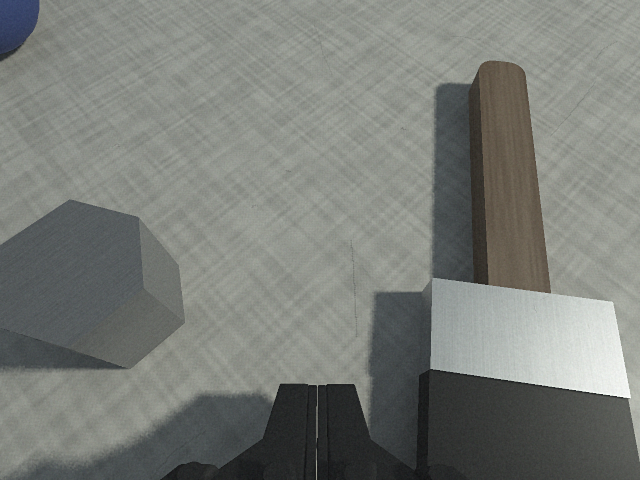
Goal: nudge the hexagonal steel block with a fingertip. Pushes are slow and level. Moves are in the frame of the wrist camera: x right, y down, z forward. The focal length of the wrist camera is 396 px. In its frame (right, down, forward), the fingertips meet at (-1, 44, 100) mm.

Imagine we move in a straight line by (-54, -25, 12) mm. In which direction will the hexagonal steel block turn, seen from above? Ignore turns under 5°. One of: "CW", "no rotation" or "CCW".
no rotation
